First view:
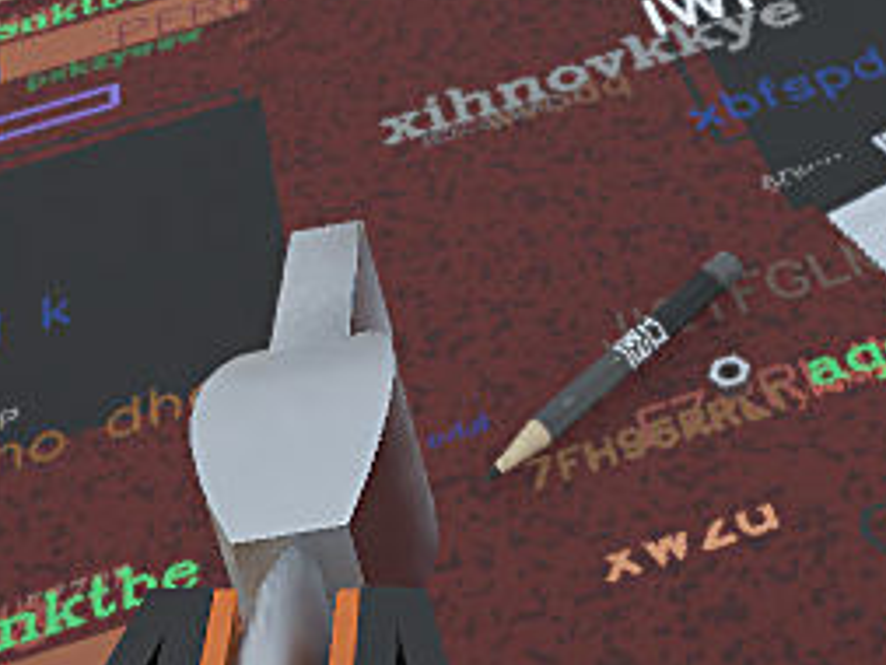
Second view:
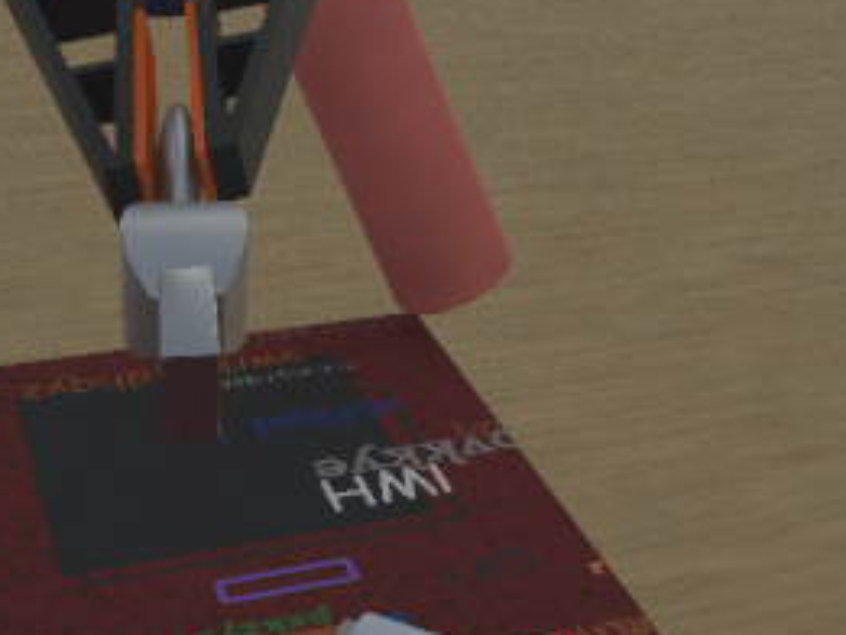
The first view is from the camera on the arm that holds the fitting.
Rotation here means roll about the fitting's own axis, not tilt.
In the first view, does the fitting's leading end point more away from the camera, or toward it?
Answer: Away
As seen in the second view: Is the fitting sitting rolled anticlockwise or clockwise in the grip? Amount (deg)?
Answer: Clockwise, 12°
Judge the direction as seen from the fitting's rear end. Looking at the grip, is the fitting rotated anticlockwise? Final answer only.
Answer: Yes
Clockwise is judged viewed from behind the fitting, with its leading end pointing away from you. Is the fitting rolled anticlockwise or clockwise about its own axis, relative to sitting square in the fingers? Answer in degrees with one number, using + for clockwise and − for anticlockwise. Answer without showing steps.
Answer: -12
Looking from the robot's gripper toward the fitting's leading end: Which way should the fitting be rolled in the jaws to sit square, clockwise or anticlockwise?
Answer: Clockwise
